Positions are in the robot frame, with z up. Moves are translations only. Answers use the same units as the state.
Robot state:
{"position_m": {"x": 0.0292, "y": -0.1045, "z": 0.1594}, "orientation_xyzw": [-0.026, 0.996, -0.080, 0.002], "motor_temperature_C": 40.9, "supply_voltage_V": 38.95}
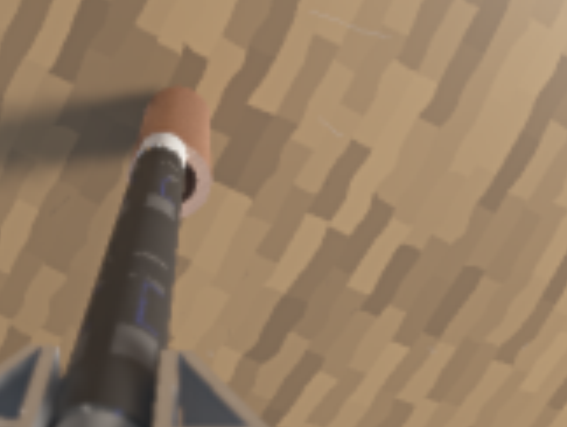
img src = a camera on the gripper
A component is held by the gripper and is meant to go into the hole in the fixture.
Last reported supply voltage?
38.95 V
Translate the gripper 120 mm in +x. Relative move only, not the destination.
{"x": 0.1200, "y": 0.0000, "z": 0.0000}
